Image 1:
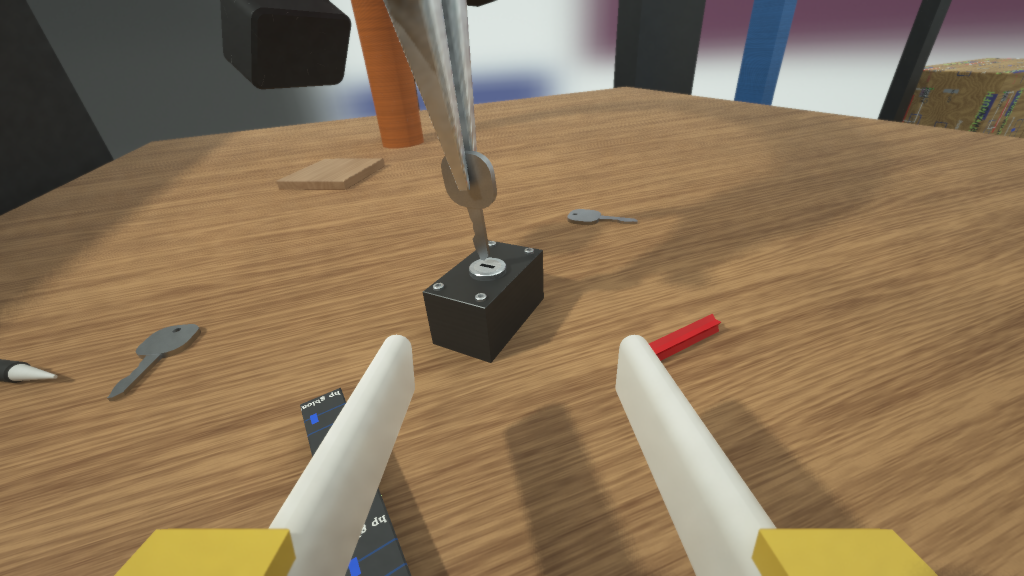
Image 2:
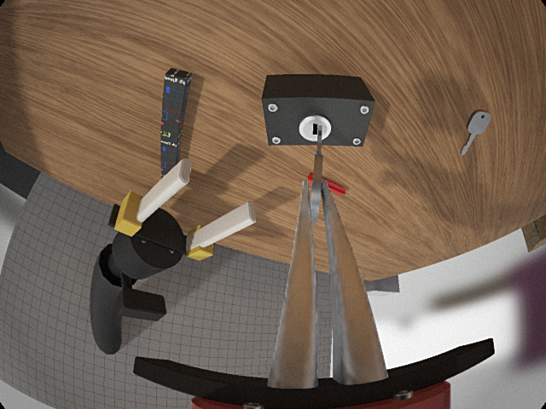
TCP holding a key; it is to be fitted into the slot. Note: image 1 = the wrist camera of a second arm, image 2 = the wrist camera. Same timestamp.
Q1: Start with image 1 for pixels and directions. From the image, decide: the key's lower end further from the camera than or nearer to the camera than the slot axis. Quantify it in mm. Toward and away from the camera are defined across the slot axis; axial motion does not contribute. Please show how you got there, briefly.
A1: Image 1: tip at (483, 259), slot at (487, 266)
Image 2: tip at (320, 126), slot at (315, 129)
Let g be the gap along the axis, d the offset away from image 1's camera, and s the offset to the right in image 1
s ≈ -1.6 mm
In image 1 it looks 3.7 mm out along the axis: 0.88 g + 0.48 d = 3.7
In image 2 it looks 2.8 mm across the axis (right is positive): 0.9 d + 0.43 s = 2.8
Solving: g = 2.1 mm, d = 3.9 mm
Final answer: further, 3.9 mm
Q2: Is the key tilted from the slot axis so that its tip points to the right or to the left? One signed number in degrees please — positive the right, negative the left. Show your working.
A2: Tip at (483, 259)
30 mm back along its center line: (473, 204)
If it were straight, that would be at (477, 201)
The difference has a component of 4.3 px to the left
At about 2.18 px/mm, that's 4.3 / 2.18 = 2.0 mm
Its tail end leans asin(2.0 / 30) = 4° that way, so its tip points to the right
Final answer: +4
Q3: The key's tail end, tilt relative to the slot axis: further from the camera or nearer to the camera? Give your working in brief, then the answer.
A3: If it were straight, the key would be seen about 63° from end-on
It's seen about 57° from end-on
Its tail end leans 63 - 57 = 6° nearer to the camera, so its tip points further from the camera
Final answer: nearer
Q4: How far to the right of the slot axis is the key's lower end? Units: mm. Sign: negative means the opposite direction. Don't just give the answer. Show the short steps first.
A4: Tip at (483, 259), slot at (487, 266)
Gap along the axis ≈ 2.1 mm
Pushed straight in, it lands at (483, 262)
Its miss has a component of 3.1 px to the left
Scale that way ≈ 2.01 px/mm
Offset = 3.1 / 2.01 = 1.5 mm
Final answer: -1.5
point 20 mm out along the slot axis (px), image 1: (483, 228)
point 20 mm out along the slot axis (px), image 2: (318, 154)
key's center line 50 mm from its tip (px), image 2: (314, 205)
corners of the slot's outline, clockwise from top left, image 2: (313, 123), (317, 123), (317, 134), (312, 134)
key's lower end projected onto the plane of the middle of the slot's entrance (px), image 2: (319, 124)
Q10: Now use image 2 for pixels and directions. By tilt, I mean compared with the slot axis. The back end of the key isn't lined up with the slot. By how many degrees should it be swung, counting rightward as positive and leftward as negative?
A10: +7°
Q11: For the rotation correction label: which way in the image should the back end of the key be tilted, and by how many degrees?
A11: Right, 7°
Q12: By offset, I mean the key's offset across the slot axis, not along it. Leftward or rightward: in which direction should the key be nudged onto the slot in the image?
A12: Leftward
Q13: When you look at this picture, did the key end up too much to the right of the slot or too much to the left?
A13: right
